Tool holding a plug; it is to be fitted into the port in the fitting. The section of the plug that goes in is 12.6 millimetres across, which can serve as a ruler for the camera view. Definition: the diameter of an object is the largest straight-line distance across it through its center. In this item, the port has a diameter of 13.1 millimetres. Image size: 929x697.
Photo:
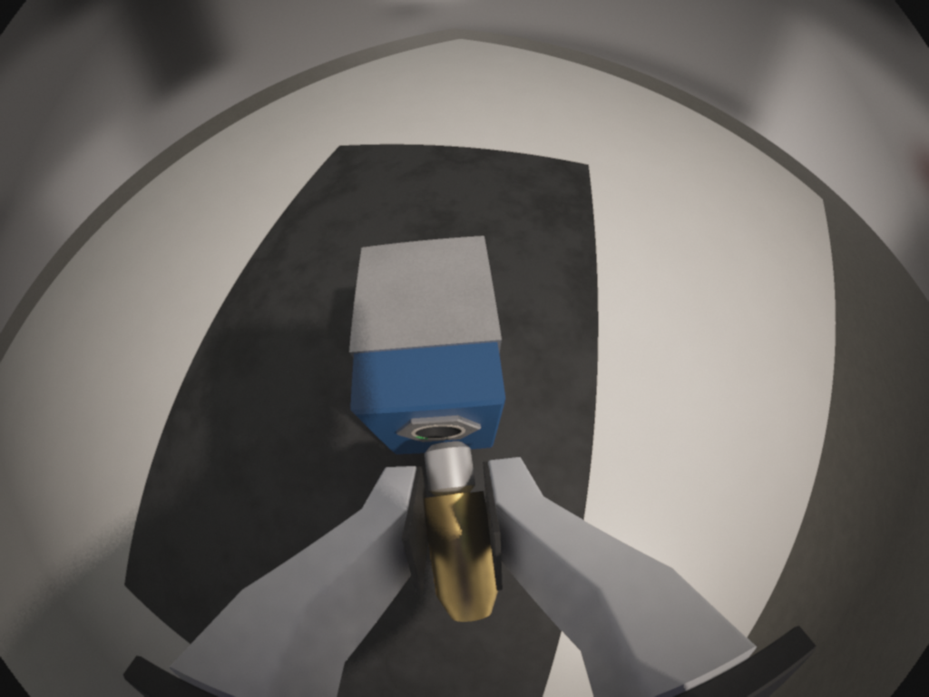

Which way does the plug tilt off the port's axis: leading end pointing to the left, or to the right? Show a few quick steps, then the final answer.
Leading end at (446, 444)
30 mm back along its center line: (461, 552)
If it were straight, that would be at (454, 554)
The difference has a component of 7.3 px to the right
At about 3.86 px/mm, that's 7.3 / 3.86 = 1.9 mm
Its rear end leans asin(1.9 / 30) = 4° that way, so its leading end points to the left
Final answer: left

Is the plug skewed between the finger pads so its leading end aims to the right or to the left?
left

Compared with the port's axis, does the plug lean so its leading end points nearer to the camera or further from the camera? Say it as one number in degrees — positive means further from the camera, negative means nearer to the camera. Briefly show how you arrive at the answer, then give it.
If it were straight, the plug would be seen about 77° from end-on
It's seen about 81° from end-on
Its rear end leans 81 - 77 = 4° further from the camera, so its leading end points nearer to the camera
Final answer: -4
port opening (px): (438, 432)
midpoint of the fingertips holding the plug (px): (455, 491)
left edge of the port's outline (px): (415, 433)
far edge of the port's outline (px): (439, 438)
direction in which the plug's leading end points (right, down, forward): [-0.14, -0.89, 0.43]
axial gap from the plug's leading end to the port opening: 3.7 mm
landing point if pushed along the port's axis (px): (445, 431)
